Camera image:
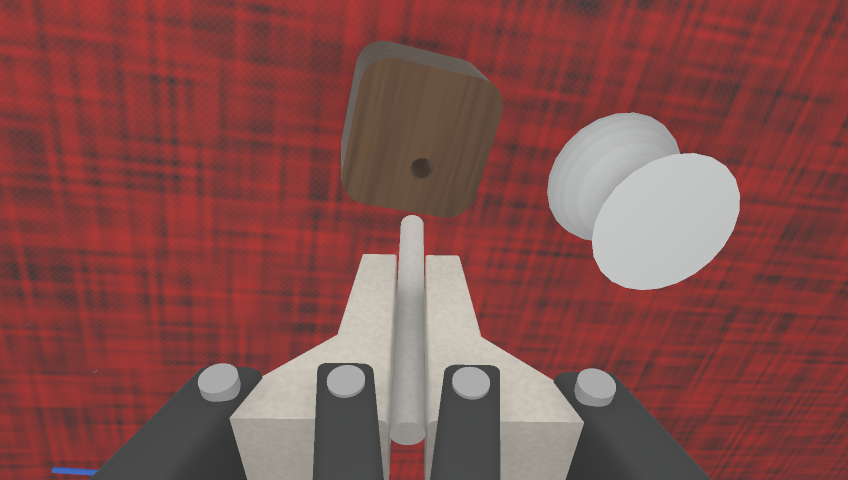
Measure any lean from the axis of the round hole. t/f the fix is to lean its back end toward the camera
true
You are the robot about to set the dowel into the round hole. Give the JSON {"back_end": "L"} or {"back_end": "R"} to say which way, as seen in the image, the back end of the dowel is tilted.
{"back_end": "L"}
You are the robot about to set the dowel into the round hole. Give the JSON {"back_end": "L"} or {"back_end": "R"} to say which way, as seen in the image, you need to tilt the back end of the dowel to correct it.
{"back_end": "R"}
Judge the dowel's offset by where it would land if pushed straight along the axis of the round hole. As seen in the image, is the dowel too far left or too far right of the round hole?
Too far left
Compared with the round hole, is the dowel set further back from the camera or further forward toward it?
Further forward
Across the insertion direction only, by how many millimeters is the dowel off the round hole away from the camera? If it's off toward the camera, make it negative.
-3.5 mm
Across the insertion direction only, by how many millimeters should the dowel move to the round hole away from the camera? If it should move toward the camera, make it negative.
+3.5 mm
